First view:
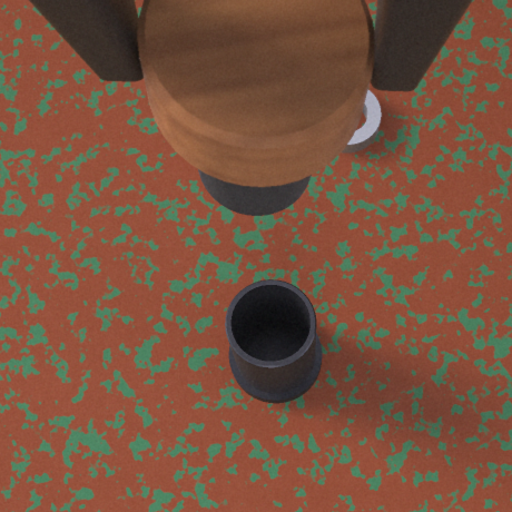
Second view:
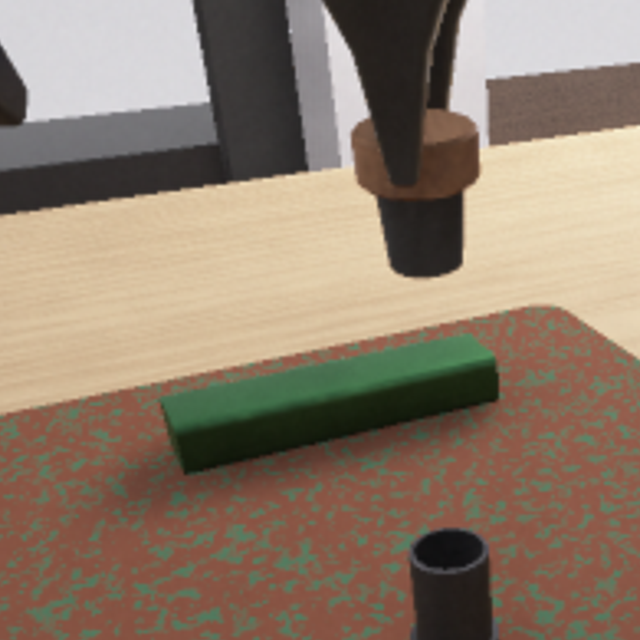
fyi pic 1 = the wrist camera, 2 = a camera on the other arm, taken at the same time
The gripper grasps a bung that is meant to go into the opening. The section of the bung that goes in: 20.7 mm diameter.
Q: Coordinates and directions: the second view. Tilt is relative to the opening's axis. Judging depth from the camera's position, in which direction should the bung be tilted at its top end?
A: Away from the camera's position

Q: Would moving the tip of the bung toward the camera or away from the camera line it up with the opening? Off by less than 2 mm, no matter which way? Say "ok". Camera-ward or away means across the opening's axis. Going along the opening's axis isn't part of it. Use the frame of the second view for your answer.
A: ok

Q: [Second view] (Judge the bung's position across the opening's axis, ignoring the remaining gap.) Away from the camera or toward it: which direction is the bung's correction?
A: Away from the camera.

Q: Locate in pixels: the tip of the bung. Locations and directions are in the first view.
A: [255, 161]

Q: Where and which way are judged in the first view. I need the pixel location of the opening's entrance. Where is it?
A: [270, 322]

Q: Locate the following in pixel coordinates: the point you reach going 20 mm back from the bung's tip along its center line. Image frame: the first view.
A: [257, 90]

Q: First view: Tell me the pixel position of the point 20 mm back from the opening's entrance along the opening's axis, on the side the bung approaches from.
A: [267, 297]

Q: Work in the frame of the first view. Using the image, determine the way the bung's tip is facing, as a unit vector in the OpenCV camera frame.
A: [-0.10, 0.17, 0.98]

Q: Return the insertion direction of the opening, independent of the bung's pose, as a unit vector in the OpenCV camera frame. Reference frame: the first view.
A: [-0.02, 0.17, 0.99]

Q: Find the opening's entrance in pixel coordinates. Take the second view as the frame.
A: [449, 549]

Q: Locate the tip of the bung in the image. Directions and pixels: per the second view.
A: [426, 262]

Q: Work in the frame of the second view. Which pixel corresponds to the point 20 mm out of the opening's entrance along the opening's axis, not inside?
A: [444, 491]

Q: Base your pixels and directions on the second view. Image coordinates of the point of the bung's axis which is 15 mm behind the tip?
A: [420, 202]

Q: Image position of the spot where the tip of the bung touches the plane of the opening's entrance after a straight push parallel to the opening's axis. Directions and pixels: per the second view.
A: [447, 551]

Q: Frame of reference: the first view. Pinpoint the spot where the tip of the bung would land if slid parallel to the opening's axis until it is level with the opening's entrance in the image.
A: [275, 323]
